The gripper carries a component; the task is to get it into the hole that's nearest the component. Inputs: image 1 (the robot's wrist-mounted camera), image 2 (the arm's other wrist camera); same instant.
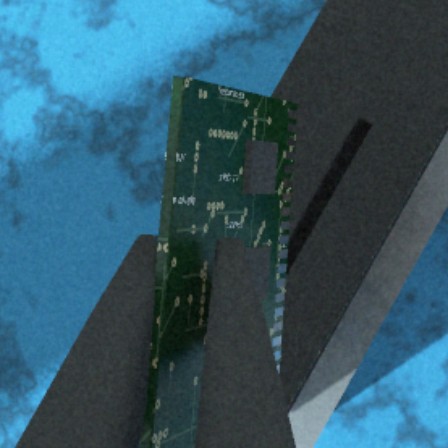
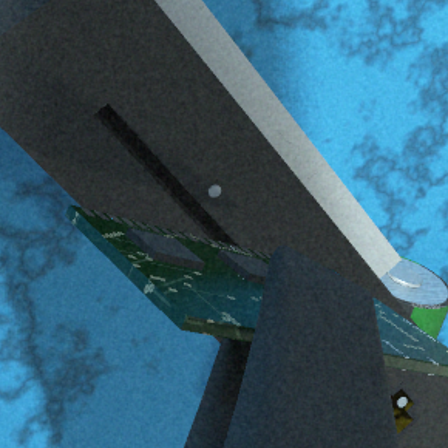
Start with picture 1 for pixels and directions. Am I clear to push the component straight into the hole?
Not yet. Swing the component's rear end 12° to the right and 3° toward the bottom of the picture, pivoting on its leading end. Twist it 27° clockwise, as seen from its rear end. Then slide it straight in.
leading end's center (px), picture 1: [282, 260]
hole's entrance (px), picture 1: [290, 251]
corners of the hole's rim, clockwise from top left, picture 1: [358, 117], [372, 125], [221, 389], [207, 381]
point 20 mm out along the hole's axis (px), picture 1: [269, 267]
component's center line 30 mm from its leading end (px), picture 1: [195, 275]
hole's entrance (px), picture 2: [192, 208]
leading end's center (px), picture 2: [210, 244]
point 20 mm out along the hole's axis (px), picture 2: [232, 275]
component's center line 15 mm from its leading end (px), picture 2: [257, 280]
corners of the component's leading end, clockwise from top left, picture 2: [71, 204], [330, 268], [326, 278], [66, 215]
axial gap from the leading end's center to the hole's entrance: 10.8 mm
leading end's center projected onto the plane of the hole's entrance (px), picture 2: [190, 210]
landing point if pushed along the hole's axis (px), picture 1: [293, 252]
